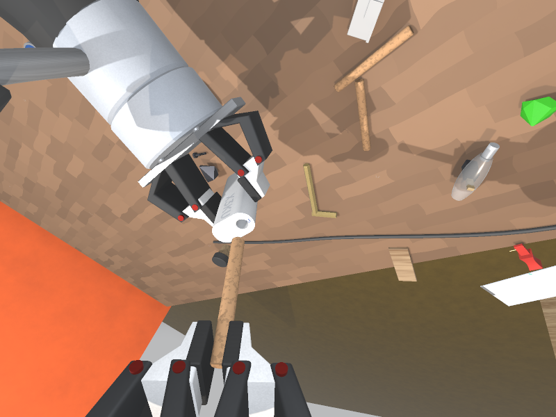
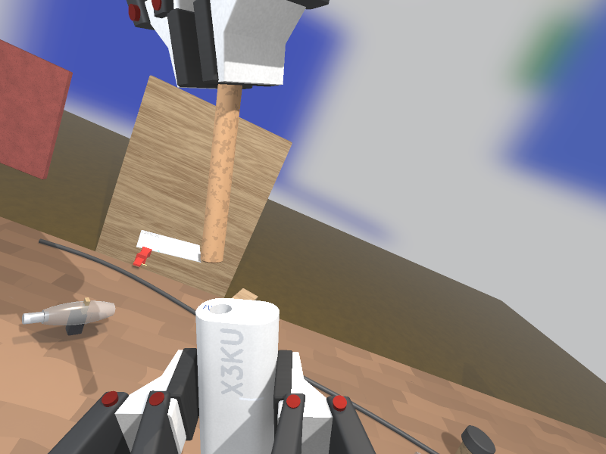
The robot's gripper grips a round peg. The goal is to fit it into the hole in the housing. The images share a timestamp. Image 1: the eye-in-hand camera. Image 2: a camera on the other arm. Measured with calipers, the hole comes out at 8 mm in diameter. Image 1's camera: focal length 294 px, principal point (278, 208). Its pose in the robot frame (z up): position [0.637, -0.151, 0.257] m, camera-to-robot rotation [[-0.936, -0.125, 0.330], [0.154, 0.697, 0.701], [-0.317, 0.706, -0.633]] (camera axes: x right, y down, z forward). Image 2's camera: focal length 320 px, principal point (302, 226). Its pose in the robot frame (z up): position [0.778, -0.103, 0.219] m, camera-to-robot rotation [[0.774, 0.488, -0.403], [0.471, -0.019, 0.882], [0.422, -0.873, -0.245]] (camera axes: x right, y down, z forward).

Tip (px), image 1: (238, 240)
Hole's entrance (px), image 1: (242, 224)
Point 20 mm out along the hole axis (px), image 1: (238, 245)
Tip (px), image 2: (211, 260)
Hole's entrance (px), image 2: (220, 307)
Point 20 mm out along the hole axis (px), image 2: (219, 256)
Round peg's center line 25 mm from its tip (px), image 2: (219, 189)
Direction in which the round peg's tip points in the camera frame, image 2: [-0.14, 0.98, 0.14]
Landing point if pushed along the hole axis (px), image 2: (212, 311)
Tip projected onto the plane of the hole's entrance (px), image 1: (241, 220)
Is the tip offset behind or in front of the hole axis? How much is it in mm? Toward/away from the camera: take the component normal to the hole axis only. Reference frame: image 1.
3 mm in front
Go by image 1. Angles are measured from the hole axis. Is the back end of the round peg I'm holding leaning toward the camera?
No.
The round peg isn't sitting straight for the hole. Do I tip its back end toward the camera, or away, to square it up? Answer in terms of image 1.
Toward
